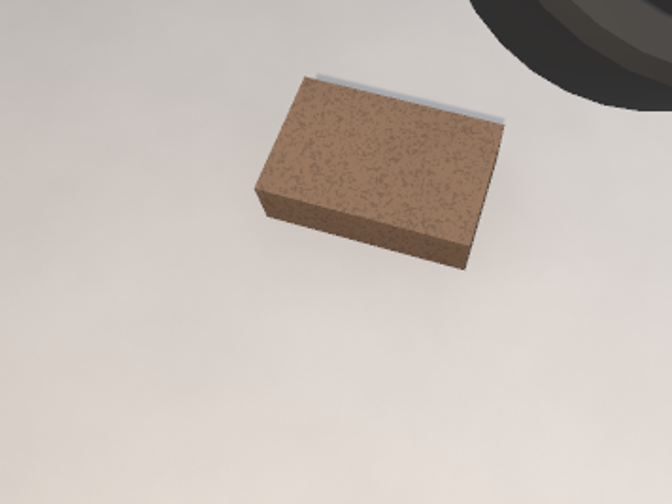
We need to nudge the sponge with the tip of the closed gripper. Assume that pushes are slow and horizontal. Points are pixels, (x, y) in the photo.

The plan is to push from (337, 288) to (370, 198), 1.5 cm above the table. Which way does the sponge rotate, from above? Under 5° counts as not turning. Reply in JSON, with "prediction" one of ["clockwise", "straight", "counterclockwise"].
{"prediction": "straight"}
